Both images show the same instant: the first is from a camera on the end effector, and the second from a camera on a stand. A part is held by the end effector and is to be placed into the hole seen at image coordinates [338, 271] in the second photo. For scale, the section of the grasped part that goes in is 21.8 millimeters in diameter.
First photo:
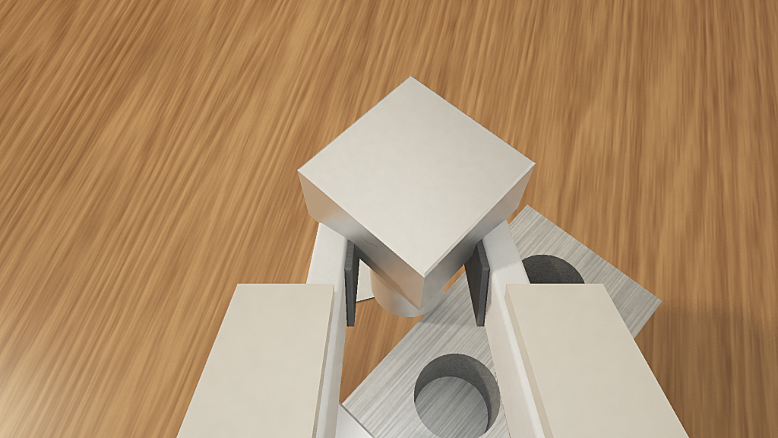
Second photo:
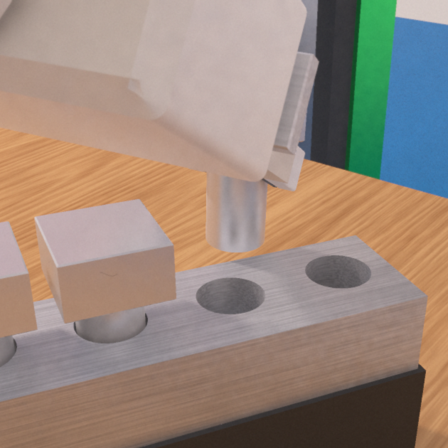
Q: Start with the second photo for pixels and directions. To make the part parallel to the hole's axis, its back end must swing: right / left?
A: left

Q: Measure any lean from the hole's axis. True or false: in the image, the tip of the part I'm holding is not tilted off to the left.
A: False

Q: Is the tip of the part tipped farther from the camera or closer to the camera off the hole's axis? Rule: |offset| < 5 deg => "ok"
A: ok

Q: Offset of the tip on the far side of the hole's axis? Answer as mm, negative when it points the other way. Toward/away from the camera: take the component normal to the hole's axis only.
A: 16.1
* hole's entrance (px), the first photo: (546, 290)
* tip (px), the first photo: (407, 281)
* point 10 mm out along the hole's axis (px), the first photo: (554, 277)
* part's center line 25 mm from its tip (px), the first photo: (410, 244)
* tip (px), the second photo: (235, 238)
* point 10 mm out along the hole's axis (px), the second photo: (339, 246)
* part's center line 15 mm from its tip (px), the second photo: (236, 201)
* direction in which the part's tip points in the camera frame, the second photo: [-0.04, 0.86, 0.52]
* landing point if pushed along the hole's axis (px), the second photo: (235, 246)
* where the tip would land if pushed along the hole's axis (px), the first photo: (407, 285)

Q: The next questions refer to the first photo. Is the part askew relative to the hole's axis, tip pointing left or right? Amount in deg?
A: 1.9 deg left

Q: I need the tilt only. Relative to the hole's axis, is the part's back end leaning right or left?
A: right

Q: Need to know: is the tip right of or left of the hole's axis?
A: left
